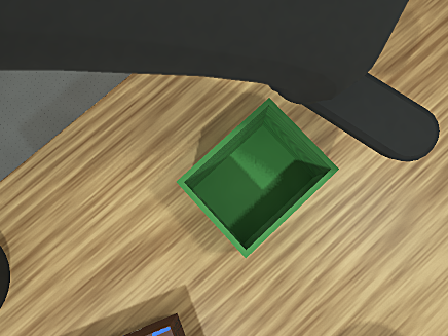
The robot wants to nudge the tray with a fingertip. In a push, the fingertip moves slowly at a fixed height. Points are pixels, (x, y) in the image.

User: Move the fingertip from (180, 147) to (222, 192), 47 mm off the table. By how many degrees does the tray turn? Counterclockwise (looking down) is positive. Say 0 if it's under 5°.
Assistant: 31
